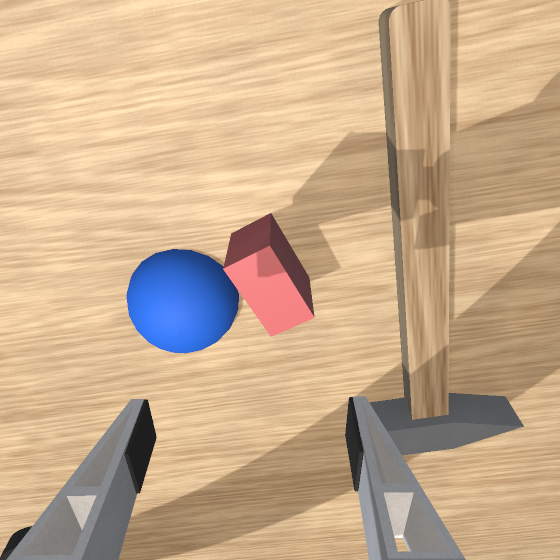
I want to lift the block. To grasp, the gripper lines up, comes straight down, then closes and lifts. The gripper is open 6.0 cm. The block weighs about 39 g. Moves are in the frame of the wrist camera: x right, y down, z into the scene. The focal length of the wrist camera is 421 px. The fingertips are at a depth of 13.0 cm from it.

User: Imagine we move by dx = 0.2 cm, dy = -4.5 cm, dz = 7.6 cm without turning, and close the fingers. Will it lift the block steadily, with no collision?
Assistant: Yes.

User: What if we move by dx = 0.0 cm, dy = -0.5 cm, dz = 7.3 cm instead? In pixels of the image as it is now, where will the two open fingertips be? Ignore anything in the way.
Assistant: [198, 357] and [322, 356]

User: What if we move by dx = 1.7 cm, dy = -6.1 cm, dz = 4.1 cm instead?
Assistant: [225, 234] and [373, 233]

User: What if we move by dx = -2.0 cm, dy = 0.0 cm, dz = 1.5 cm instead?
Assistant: [108, 404] and [282, 402]

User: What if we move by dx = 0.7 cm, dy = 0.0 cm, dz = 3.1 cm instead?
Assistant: [194, 392] and [351, 390]

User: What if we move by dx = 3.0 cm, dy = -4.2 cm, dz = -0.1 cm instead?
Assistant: [249, 282] and [445, 280]

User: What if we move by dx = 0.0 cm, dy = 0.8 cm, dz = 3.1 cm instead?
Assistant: [177, 413] and [333, 411]

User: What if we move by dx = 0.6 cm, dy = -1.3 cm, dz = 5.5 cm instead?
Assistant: [204, 348] and [341, 346]

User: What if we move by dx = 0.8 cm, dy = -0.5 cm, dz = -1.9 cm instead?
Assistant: [160, 422] and [387, 419]
